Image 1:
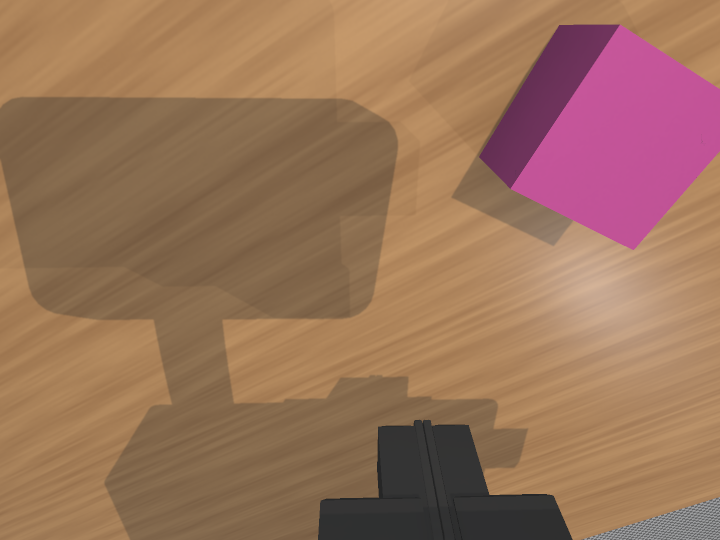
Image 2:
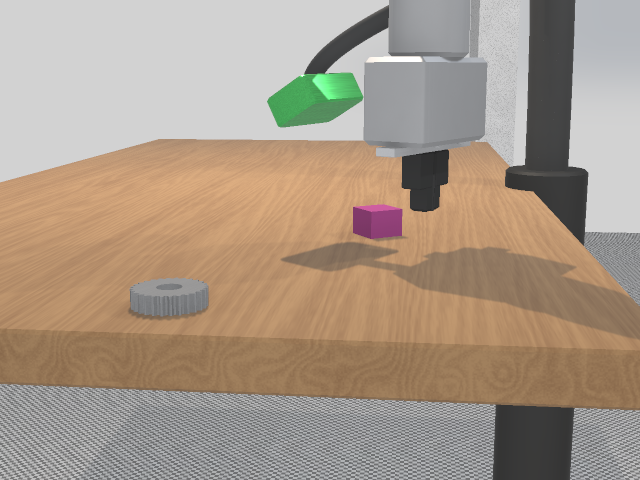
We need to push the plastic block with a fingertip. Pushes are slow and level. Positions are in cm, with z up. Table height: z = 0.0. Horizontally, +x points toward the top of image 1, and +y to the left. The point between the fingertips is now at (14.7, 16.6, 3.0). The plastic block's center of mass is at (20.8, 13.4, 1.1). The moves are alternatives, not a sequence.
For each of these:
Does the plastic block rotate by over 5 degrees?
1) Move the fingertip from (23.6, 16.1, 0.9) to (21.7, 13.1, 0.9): Yes.
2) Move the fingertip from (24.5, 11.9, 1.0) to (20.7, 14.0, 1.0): Yes.
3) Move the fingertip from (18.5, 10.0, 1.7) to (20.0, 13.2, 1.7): Yes.
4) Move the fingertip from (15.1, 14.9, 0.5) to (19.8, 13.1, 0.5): Yes.
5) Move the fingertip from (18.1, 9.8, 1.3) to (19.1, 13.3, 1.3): Yes.
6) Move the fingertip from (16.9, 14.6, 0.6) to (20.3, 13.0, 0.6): Yes.
